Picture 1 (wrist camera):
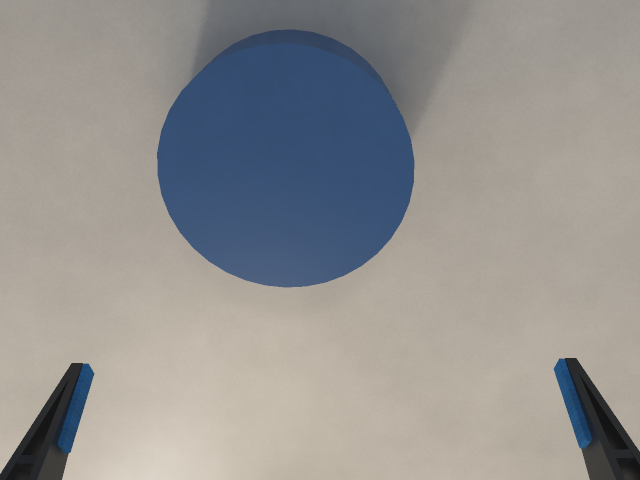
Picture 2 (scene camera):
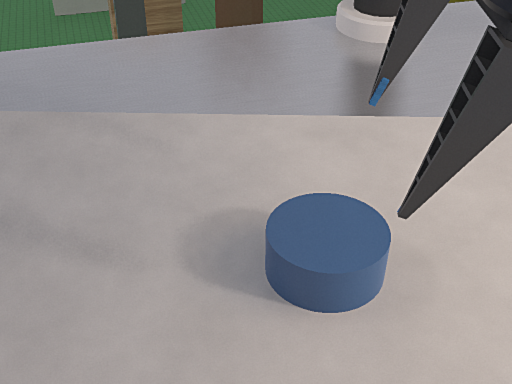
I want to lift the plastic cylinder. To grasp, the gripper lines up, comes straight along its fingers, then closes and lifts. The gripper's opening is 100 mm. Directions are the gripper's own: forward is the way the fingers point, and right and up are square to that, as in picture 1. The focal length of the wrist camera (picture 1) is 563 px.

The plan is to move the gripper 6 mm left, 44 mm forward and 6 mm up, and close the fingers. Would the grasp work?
No

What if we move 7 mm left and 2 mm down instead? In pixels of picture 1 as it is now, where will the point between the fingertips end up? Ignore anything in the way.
[292, 370]
